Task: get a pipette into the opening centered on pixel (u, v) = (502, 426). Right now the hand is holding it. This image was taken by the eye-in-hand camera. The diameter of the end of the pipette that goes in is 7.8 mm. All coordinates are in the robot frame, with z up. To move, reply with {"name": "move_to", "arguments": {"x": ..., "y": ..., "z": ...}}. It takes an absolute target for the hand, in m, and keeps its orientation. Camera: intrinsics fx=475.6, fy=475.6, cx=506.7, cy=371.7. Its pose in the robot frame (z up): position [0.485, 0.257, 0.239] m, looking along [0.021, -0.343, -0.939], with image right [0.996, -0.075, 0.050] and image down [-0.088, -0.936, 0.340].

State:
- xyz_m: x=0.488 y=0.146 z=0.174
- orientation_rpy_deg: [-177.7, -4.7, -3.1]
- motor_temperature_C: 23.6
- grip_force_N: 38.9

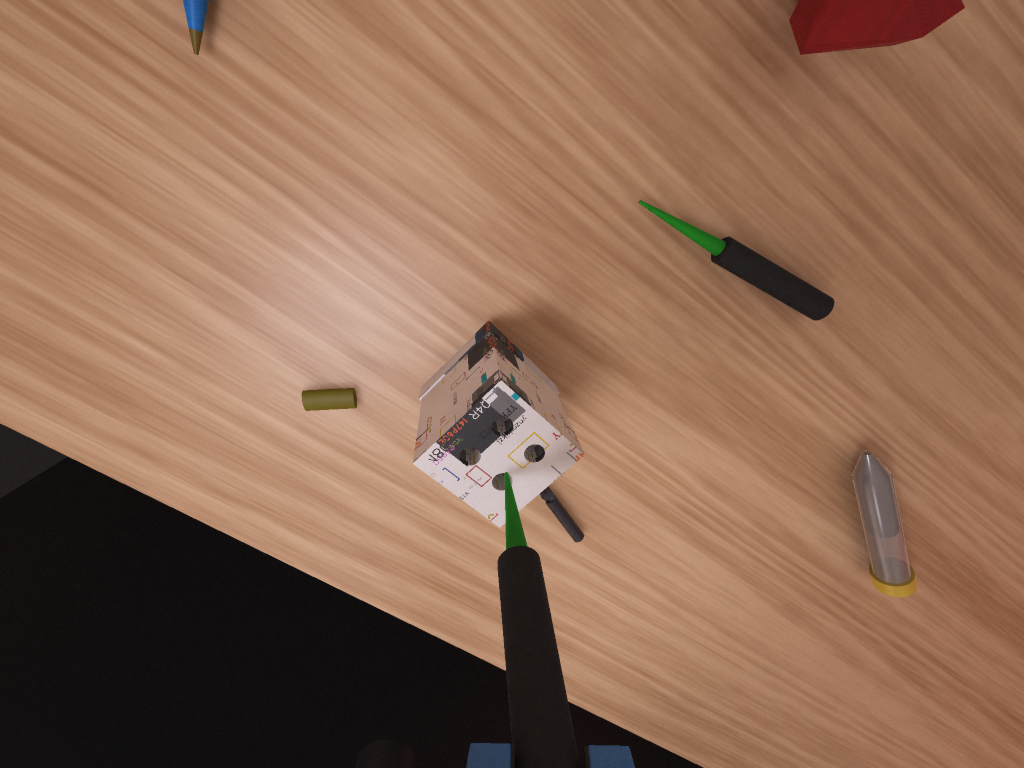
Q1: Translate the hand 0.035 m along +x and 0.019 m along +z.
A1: {"name": "move_to", "arguments": {"x": 0.523, "y": 0.146, "z": 0.193}}
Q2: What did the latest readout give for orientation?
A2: [-177.7, -4.7, -3.1]
